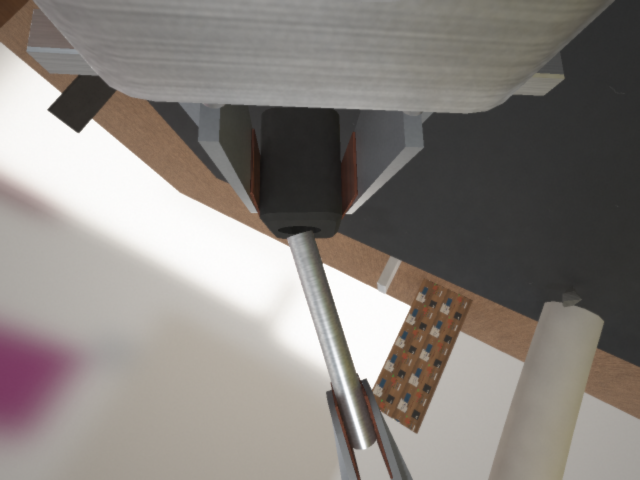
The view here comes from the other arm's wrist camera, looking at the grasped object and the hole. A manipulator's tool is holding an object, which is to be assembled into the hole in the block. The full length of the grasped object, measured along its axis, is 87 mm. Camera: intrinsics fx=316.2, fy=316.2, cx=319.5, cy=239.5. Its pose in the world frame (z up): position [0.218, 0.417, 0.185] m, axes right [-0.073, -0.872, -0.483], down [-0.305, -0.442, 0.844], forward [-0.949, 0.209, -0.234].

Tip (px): (299, 234)
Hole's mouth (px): (299, 230)
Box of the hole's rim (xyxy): [278, 226, 321, 234]
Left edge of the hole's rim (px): (278, 230)
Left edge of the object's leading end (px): (286, 238)
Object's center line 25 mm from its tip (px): (317, 292)
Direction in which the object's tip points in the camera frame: [-0.30, -0.95, 0.02]
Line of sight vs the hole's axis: 79°
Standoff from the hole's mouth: 2 mm
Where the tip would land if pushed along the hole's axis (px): (299, 229)
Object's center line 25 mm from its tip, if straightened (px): (299, 296)
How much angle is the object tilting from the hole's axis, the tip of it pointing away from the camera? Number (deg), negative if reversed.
-7
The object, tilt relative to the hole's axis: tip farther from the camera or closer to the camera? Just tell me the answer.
Closer
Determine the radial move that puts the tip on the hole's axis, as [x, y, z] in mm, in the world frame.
[-2.5, 0.5, -0.2]
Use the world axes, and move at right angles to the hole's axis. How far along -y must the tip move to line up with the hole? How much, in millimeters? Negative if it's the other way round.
0
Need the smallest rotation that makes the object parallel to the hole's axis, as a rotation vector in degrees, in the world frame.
[-16, 9, 2]
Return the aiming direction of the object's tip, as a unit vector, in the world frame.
[0.29, 0.69, -0.67]
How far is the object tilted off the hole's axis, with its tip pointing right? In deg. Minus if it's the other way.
-17
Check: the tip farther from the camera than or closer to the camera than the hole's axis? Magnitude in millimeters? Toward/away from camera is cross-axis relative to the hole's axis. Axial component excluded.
2 mm closer
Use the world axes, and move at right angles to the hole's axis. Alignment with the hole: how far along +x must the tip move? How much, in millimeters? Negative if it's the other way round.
-2
